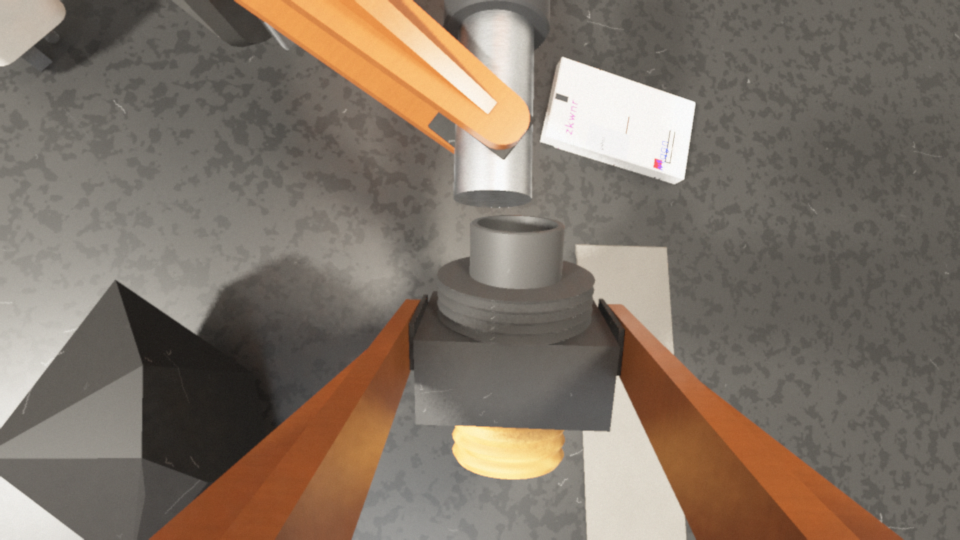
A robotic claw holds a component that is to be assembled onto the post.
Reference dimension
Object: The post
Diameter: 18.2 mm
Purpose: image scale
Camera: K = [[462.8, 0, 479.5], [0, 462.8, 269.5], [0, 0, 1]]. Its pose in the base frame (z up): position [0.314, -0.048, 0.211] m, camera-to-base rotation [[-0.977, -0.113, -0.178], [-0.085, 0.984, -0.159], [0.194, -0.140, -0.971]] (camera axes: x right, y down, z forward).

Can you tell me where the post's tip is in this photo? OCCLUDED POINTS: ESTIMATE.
(492, 199)
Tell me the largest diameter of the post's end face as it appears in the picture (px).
78
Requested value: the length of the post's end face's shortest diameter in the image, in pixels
18
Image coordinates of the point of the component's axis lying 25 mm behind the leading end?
(513, 320)
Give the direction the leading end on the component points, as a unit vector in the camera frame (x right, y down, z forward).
[0.02, -0.96, -0.29]
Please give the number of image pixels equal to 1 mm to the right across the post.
4.3
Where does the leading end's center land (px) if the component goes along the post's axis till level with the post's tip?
(517, 202)
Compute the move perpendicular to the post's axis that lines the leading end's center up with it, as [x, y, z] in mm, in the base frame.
[6.4, 0.6, 1.1]
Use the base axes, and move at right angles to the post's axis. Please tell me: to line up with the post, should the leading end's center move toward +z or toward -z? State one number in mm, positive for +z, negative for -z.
1
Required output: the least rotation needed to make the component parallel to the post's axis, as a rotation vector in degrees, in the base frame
[21, 1, -4]
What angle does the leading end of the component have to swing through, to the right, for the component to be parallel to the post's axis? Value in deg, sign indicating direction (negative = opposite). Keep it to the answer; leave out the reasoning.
-0.8
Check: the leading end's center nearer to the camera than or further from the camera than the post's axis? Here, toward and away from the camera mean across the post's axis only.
Further
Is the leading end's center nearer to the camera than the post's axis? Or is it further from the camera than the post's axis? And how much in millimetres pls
3 mm further
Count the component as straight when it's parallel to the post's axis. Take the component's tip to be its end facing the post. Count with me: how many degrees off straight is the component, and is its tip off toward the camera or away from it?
21.6 degrees, toward the camera.
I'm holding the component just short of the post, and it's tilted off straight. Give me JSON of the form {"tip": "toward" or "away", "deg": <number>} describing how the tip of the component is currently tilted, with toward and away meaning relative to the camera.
{"tip": "toward", "deg": 21.6}
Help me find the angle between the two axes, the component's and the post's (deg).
21.6
